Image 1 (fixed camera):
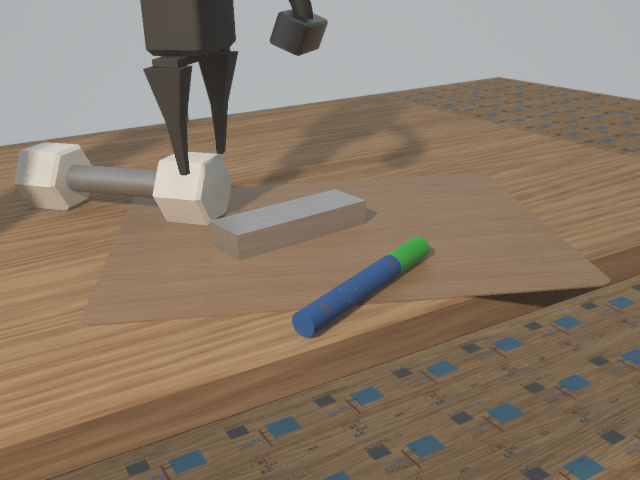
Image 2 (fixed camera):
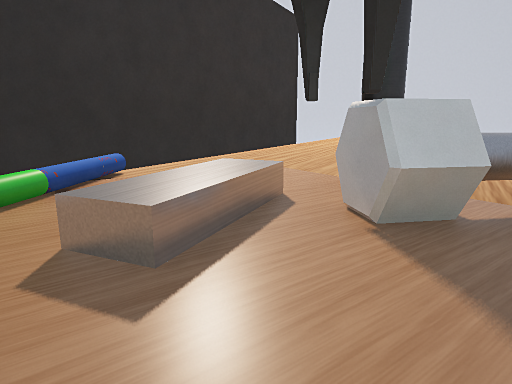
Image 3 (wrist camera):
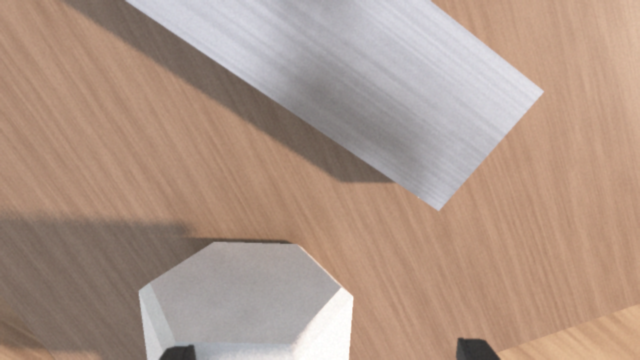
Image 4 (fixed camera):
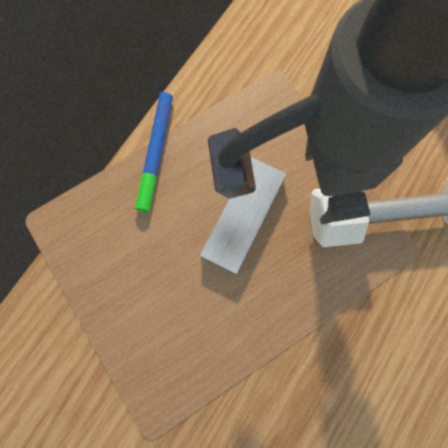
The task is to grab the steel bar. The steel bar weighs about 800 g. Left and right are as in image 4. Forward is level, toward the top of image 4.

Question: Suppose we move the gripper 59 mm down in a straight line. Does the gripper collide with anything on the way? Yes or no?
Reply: Yes
